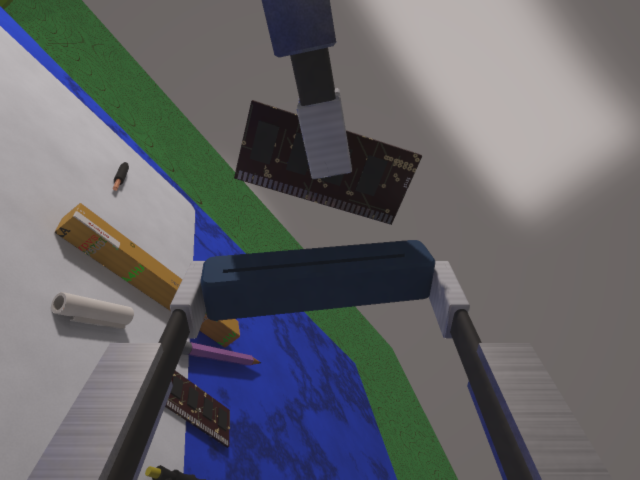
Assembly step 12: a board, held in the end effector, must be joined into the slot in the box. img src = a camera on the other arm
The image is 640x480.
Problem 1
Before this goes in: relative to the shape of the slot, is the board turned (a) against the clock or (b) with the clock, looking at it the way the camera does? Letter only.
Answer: b
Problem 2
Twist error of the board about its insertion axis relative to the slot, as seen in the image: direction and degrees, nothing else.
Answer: clockwise 10°
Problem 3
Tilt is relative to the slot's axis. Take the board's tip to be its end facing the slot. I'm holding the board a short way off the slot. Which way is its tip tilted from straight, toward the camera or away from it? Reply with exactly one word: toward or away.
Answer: toward
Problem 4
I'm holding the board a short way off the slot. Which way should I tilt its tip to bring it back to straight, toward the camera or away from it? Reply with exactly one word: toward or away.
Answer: away
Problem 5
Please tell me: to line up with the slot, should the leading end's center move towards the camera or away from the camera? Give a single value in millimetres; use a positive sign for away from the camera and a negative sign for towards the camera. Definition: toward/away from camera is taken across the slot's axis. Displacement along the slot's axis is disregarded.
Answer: -26.3
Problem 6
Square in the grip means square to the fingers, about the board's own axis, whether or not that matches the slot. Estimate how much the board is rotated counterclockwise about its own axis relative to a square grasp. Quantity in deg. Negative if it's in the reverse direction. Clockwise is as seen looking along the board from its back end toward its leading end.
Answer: -1
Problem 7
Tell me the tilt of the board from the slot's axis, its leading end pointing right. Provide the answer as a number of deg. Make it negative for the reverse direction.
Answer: -18
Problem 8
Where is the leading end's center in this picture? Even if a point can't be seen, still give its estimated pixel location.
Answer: (314, 201)
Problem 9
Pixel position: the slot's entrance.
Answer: (317, 263)
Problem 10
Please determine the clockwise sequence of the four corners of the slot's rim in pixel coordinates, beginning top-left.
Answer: (225, 269), (402, 253), (404, 256), (224, 273)
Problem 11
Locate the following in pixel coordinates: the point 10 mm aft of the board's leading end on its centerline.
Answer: (322, 179)
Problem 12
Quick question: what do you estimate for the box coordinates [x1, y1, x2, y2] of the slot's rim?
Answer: [224, 253, 404, 273]
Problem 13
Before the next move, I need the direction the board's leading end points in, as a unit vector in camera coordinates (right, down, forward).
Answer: [-0.30, 0.84, 0.46]
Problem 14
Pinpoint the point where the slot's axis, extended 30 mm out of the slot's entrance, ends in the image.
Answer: (316, 185)
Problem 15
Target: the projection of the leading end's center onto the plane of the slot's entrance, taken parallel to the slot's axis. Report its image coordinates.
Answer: (315, 227)
